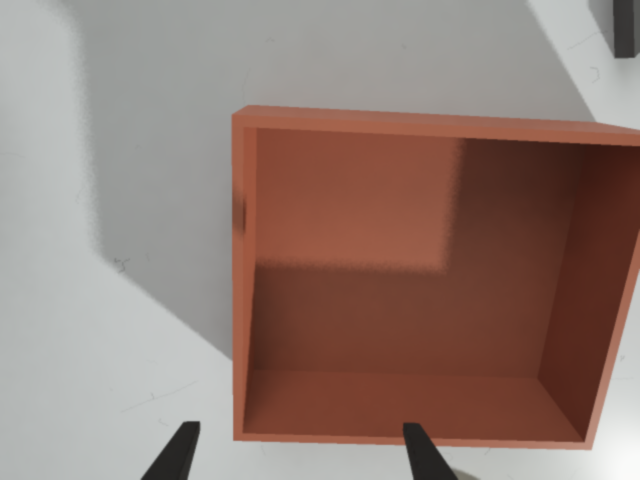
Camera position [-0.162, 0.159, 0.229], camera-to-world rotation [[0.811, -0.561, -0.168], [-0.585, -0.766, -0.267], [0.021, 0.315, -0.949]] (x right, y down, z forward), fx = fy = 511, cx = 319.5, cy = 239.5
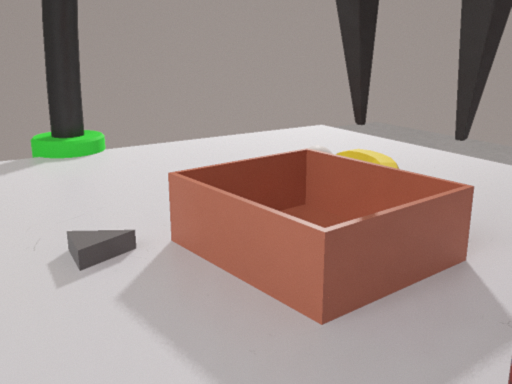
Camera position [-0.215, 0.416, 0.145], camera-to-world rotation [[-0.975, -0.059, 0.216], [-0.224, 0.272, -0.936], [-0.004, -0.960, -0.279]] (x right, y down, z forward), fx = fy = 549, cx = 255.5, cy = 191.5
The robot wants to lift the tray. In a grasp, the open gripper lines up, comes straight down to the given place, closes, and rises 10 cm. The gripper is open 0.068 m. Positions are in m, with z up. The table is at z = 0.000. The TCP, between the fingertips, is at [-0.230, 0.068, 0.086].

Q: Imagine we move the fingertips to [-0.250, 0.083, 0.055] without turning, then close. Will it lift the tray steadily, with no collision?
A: No.

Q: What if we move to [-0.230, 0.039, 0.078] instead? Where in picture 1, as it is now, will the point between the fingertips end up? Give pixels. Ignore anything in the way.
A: [350, 465]
